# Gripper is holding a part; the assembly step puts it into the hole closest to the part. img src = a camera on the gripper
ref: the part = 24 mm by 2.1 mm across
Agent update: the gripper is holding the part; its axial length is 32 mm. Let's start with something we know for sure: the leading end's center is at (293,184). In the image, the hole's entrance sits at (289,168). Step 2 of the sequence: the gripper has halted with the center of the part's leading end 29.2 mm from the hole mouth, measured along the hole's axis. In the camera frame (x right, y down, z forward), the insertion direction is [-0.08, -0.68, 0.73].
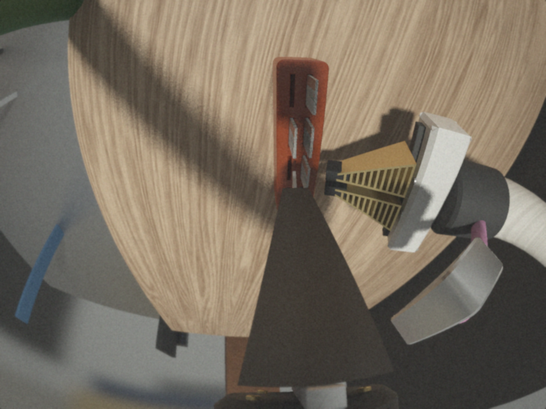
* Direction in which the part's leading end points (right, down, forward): [0.05, -0.69, 0.72]
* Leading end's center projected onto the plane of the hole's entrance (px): (288,163)
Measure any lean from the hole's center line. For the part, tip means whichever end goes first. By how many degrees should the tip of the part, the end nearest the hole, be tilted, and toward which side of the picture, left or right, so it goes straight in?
7° to the left
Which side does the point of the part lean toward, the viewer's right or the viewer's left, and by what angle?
The viewer's right, 7°
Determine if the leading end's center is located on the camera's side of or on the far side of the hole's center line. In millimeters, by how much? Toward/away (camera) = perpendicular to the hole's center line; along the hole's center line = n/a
Camera's side, 5.8 mm
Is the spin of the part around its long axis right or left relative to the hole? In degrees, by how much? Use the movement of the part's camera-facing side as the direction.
Left, 2 degrees
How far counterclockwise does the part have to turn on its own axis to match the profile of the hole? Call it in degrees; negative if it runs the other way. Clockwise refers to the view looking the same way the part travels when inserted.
-2
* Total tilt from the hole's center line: 7 degrees
